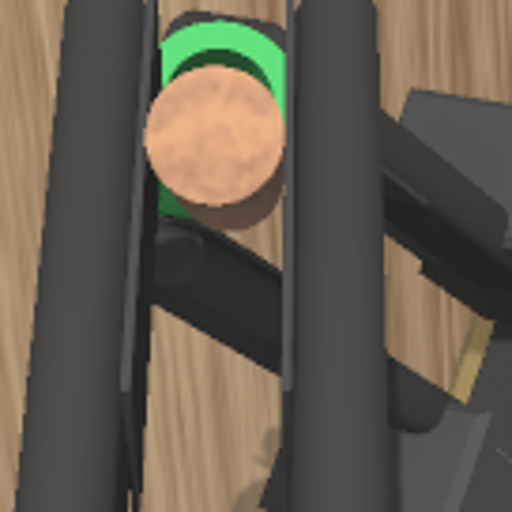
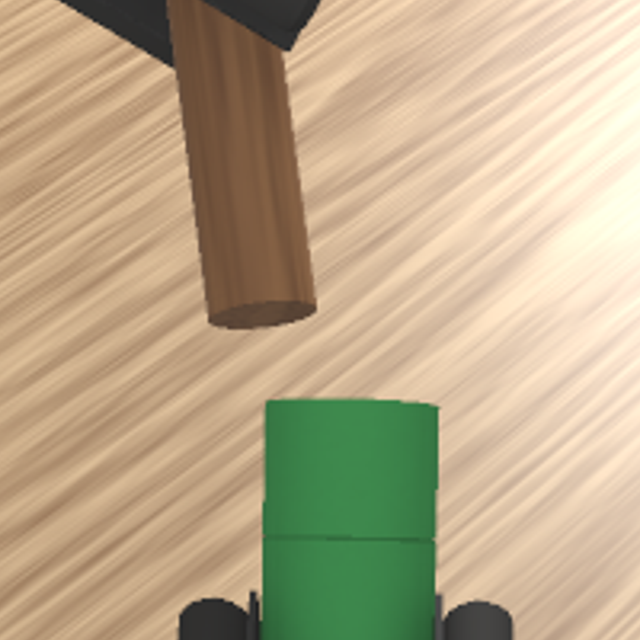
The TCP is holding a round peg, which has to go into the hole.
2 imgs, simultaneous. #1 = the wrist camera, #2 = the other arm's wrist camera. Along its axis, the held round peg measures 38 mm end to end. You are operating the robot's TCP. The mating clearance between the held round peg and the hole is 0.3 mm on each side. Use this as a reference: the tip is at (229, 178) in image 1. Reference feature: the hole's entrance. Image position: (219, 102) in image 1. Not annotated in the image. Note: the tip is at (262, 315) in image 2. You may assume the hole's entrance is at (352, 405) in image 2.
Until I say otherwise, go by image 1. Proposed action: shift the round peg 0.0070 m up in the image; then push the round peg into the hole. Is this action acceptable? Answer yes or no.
No. Tilt the round peg's back end 8.8° right and 6.2° up in the image, pivoting on its tip. Then make that move, and push it straight in.
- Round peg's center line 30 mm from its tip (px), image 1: (218, 145)
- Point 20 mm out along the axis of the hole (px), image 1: (256, 43)
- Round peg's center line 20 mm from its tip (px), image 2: (227, 50)
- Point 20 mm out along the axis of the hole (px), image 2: (357, 135)
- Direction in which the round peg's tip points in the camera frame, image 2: [0.14, 0.99, -0.07]
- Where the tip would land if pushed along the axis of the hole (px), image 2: (261, 400)
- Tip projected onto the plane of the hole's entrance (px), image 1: (219, 191)

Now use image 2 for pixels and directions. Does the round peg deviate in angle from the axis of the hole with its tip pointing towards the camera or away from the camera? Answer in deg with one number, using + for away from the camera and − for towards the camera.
-6.7

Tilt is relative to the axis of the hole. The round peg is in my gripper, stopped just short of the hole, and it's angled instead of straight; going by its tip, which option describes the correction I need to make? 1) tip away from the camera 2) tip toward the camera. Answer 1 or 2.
1
